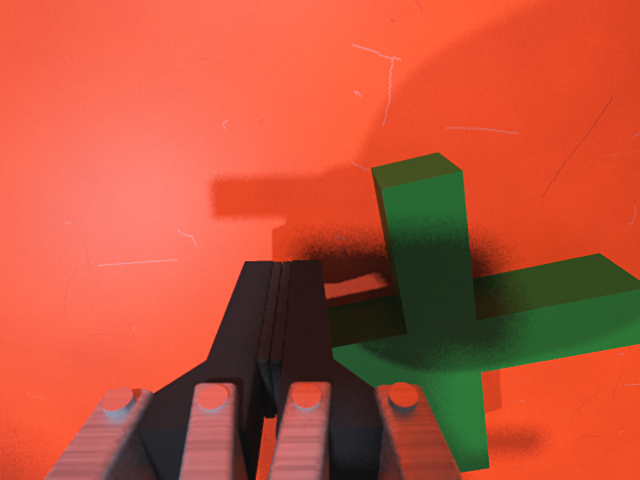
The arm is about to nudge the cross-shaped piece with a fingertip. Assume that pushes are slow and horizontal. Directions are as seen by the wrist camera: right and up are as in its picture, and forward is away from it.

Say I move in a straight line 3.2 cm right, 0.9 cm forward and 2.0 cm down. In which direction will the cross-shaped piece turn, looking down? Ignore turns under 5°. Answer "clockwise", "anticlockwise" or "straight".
anticlockwise

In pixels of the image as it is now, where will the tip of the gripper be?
(397, 352)

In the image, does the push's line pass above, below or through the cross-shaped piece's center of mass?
Below it

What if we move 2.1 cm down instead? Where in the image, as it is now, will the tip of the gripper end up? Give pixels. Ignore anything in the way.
(284, 365)

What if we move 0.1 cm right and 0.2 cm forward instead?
(290, 286)

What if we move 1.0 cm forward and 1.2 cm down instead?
(287, 325)

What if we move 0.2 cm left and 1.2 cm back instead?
(270, 293)
